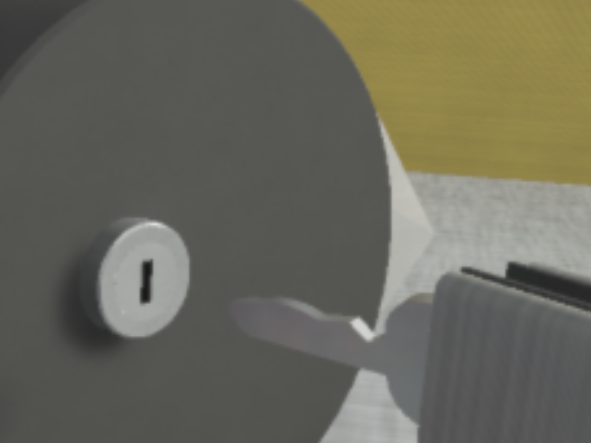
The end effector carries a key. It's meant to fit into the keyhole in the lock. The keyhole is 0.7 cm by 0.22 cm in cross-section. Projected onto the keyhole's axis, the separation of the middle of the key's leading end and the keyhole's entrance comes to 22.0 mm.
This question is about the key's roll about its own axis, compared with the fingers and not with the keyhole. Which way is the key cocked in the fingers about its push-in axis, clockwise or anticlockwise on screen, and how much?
anticlockwise, 15°
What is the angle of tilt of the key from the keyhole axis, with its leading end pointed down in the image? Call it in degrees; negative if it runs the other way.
3
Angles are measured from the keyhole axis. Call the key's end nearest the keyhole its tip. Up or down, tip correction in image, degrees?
Up 3°
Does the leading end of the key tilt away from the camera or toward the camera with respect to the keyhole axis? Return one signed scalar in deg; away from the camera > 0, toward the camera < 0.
-7
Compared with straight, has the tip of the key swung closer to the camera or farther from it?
closer
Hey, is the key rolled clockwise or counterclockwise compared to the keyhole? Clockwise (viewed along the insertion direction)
Counterclockwise
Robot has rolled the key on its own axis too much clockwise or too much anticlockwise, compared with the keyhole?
anticlockwise
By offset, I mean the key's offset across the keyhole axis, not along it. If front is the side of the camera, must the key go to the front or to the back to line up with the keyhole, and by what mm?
To the back, 2 mm.
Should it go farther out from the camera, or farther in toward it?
Farther out from the camera, 2 mm.
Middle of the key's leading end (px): (233, 307)
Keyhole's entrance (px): (146, 281)
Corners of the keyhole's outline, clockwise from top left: (141, 260), (153, 259), (150, 302), (139, 304)
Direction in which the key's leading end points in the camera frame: [-0.71, -0.24, 0.66]
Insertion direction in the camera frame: [-0.62, -0.26, 0.74]
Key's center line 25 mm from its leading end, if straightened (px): (365, 352)
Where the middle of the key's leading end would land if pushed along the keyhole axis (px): (136, 274)
